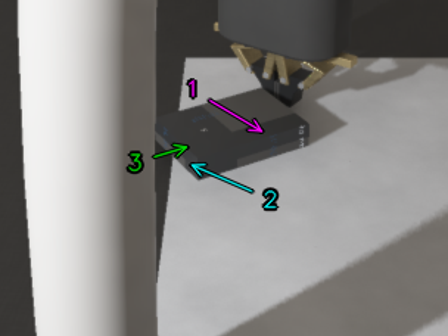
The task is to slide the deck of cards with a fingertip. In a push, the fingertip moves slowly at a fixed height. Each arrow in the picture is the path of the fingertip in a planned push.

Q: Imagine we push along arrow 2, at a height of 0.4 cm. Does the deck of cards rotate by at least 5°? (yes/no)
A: yes
